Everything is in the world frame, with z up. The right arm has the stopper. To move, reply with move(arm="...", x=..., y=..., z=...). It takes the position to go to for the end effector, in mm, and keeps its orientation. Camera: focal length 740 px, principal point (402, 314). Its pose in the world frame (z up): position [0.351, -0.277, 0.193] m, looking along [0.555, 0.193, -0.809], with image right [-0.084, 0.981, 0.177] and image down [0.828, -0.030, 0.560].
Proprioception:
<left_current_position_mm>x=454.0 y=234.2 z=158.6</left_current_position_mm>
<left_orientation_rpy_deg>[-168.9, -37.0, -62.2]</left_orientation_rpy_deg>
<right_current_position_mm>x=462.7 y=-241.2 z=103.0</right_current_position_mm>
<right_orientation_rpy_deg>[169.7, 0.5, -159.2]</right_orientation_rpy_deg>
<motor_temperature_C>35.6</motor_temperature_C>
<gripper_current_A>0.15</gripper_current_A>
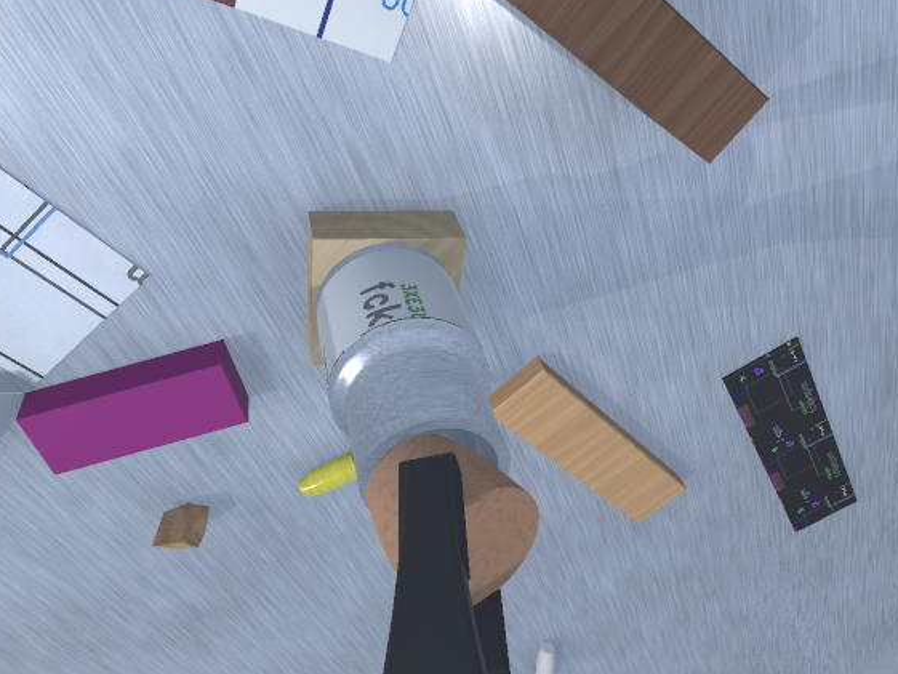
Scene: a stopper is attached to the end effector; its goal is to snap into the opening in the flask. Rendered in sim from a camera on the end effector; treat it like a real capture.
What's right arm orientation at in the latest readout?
[169.7, 0.5, -159.2]

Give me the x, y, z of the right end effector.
x=462.7 y=-241.2 z=103.0
